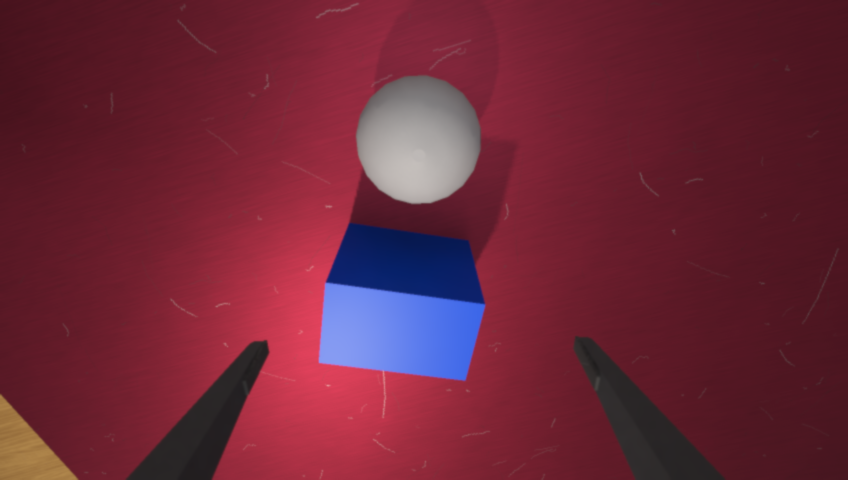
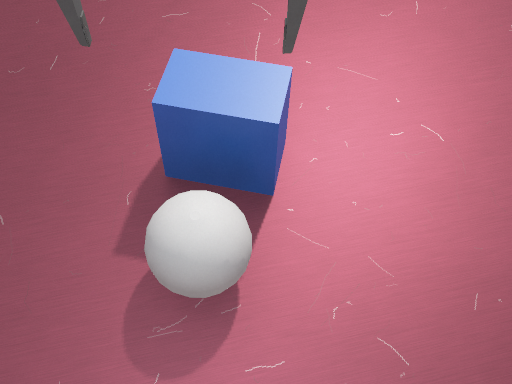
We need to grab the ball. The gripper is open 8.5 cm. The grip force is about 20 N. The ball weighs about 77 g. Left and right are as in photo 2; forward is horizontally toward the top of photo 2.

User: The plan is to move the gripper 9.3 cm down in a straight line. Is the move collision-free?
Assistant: Yes
